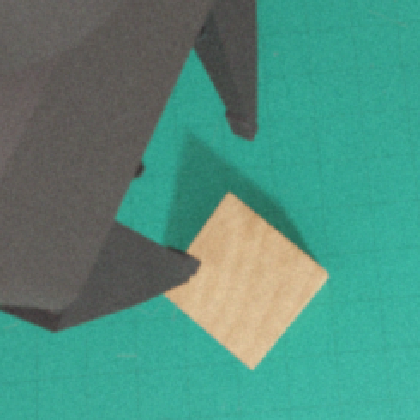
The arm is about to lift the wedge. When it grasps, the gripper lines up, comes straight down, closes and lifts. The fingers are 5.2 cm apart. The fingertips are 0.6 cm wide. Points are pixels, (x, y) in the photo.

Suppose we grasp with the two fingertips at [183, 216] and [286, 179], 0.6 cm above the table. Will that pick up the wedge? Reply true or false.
false
